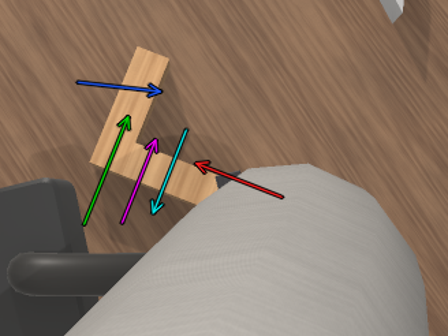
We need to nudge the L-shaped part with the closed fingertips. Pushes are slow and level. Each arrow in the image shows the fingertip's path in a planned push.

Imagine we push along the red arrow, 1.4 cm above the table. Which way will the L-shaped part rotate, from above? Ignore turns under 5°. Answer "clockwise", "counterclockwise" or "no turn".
no turn
